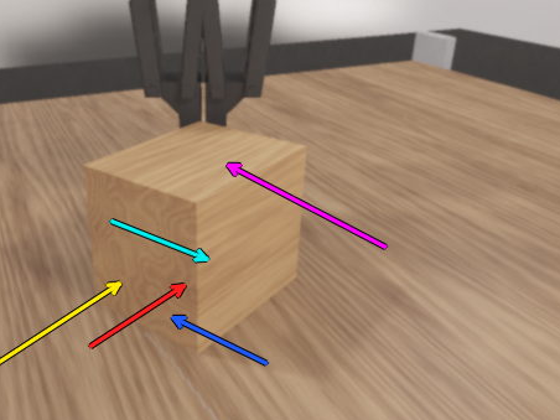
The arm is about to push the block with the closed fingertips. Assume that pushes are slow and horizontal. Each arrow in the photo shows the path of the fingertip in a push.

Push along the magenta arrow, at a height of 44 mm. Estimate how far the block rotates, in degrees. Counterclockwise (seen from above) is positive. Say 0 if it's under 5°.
51
